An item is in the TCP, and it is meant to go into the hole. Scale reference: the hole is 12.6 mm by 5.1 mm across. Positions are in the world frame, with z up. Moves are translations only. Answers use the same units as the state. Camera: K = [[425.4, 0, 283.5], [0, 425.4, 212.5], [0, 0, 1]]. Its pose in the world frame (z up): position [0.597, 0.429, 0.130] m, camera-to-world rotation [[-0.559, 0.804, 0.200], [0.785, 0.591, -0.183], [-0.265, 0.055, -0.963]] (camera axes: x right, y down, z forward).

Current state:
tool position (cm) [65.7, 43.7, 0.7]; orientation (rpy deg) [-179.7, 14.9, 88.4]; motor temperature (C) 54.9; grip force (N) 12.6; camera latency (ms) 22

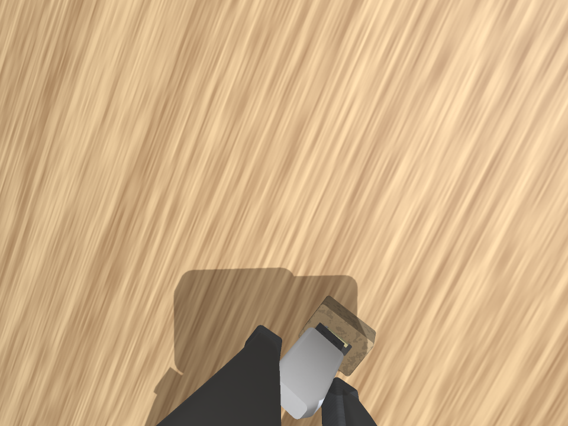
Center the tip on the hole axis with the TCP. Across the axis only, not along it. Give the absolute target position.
[65.7, 44.0, 0.7]
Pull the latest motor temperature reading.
54.9 C
